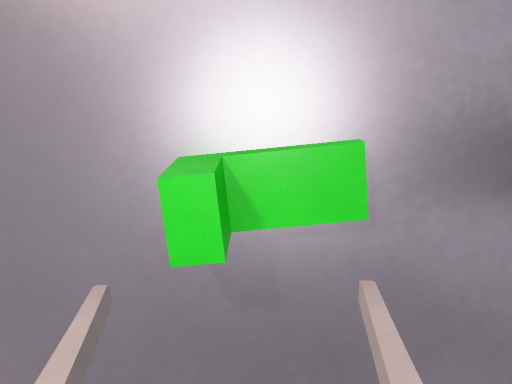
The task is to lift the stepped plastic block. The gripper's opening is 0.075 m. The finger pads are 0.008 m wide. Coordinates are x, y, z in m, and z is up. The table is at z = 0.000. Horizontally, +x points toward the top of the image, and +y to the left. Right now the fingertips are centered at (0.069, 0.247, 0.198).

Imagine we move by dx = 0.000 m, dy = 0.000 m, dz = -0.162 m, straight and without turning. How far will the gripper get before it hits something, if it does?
About 0.129 m

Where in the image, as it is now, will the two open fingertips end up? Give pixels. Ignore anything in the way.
(189, 178) and (308, 175)

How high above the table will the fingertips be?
0.036 m
